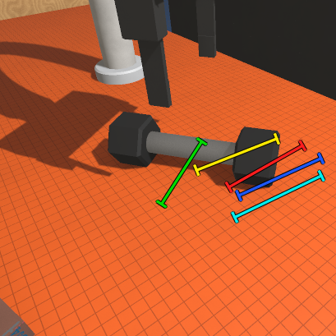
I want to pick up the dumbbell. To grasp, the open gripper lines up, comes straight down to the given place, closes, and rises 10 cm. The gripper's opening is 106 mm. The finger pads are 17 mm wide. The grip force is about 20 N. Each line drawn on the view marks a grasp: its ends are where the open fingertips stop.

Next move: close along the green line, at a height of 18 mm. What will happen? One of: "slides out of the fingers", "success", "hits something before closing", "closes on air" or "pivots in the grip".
success
